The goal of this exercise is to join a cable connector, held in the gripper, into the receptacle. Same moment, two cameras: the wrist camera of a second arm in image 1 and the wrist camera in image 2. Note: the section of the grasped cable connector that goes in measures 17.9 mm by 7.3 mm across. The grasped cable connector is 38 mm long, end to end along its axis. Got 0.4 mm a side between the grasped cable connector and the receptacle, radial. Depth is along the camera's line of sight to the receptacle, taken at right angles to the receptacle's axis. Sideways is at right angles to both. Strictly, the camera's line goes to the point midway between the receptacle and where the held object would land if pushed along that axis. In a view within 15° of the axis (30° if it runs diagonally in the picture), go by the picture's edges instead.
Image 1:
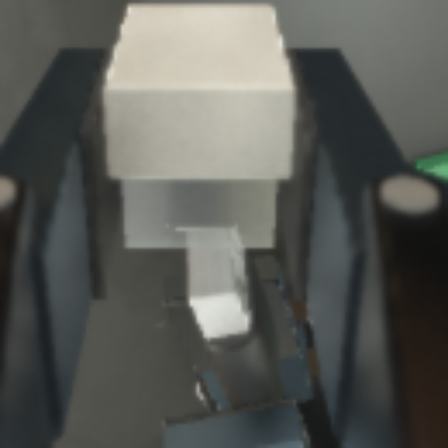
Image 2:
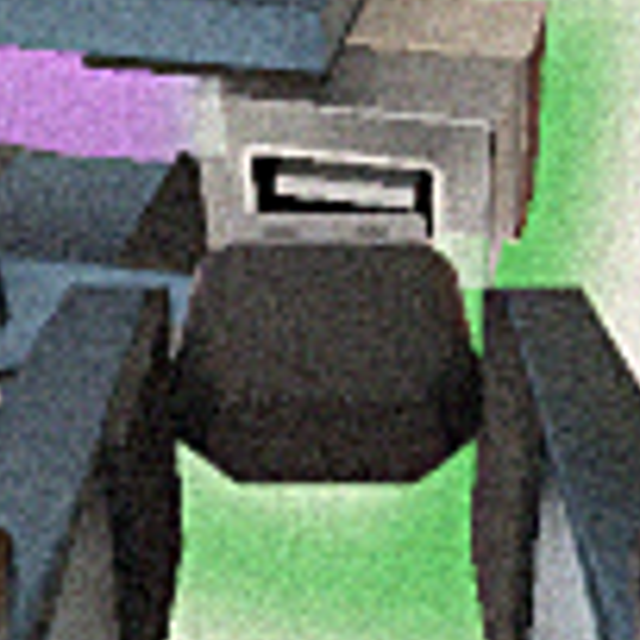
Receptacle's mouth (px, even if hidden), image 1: [200, 191]
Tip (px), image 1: [209, 249]
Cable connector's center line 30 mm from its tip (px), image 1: [250, 354]
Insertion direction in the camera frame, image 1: [0.00, -0.91, -0.42]
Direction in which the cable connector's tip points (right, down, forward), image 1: [-0.25, -0.74, -0.62]
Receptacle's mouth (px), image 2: [342, 196]
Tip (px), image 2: [327, 251]
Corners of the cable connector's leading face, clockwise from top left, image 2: [229, 213], [425, 213], [422, 288], [232, 288]
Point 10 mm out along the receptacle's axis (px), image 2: [315, 252]
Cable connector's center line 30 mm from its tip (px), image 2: [326, 392]
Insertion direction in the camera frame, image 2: [0.25, -0.63, 0.73]
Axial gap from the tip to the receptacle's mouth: 12 mm
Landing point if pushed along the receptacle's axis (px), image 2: [357, 185]
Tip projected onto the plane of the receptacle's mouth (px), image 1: [209, 186]
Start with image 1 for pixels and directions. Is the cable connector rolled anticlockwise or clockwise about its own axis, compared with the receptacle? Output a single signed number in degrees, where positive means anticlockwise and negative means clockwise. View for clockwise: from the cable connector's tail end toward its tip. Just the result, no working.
-0.3
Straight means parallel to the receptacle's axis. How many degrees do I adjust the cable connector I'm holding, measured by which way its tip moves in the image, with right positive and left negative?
14.6°
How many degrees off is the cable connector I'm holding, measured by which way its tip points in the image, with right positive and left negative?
-14.6°
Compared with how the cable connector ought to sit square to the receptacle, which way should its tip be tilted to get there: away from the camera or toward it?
Away from the camera
